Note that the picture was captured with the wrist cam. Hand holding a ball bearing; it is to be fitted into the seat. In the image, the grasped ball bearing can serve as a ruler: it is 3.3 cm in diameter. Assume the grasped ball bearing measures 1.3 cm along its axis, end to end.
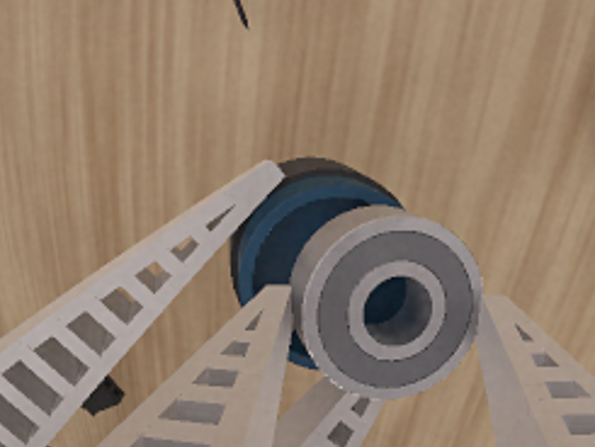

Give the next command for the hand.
Tilt the ball bearing's tail end 4° left and 2° down in the image, pivoting on its leading end. Shift the ball bearing 6 mm left. Then slide it straight in.
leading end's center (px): [375, 292]
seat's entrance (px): [338, 282]
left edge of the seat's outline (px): [253, 287]
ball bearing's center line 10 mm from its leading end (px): [393, 307]
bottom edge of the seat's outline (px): [339, 359]
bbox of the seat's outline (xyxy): [253, 198, 419, 359]
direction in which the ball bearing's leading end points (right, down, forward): [-0.31, -0.12, 0.94]
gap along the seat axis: 8 mm
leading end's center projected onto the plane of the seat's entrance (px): [365, 280]
